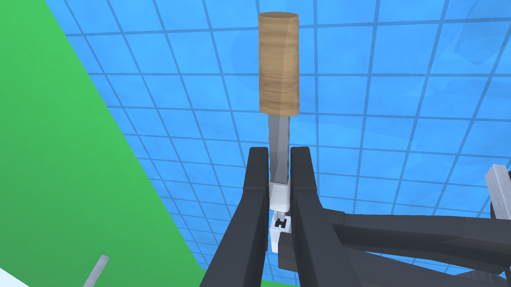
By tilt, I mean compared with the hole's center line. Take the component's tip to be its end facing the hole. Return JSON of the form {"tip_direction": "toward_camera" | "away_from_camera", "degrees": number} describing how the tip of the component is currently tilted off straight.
{"tip_direction": "toward_camera", "degrees": 5}

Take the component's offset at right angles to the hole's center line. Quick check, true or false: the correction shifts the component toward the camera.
False

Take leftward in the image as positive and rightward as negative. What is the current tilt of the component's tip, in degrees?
2°

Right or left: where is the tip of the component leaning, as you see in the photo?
left
